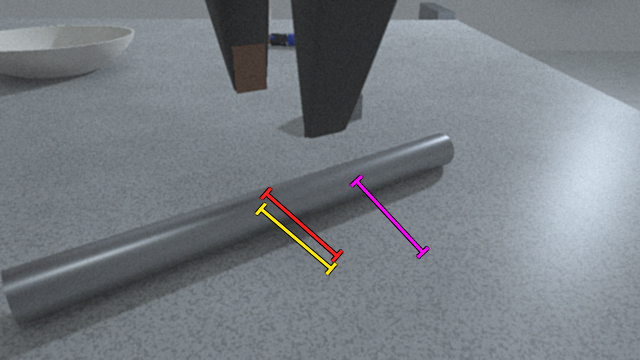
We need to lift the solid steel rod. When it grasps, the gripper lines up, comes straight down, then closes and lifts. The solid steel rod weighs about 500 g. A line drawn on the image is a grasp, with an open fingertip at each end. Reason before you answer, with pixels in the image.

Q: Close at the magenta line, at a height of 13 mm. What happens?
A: Open fingertips: (356, 181) and (422, 252)
Way in: a finger hits the solid steel rod at (344, 169).
Answer: A finger hits the solid steel rod on the way in.
